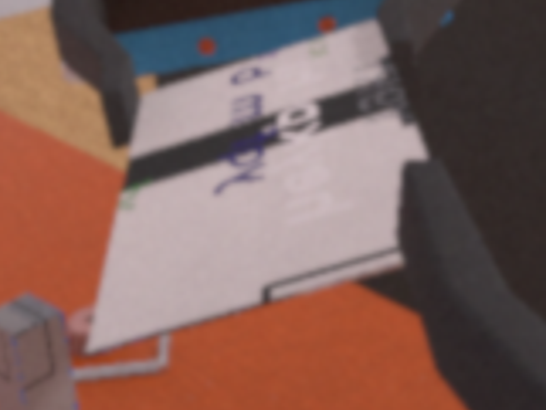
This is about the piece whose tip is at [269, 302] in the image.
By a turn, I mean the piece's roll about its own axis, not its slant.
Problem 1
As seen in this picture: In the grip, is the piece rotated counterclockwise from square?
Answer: yes
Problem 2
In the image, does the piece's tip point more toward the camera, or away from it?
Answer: toward
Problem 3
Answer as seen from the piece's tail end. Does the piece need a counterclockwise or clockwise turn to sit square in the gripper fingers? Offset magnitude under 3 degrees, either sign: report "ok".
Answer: counterclockwise
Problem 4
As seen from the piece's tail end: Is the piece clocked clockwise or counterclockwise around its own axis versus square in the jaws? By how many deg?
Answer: 9 degrees clockwise
